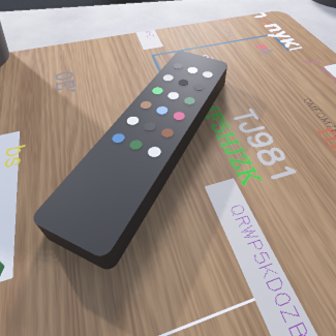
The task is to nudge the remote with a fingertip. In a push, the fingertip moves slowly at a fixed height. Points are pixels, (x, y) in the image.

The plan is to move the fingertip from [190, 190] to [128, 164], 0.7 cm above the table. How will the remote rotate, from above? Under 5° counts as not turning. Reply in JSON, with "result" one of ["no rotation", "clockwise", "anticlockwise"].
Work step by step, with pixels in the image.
In the image, it goes mostly left.
The center of mass is at [154, 132].
The push's line passes below the center of mass.
Pushing left, below the center of mass, turns it clockwise.
Answer: {"result": "clockwise"}
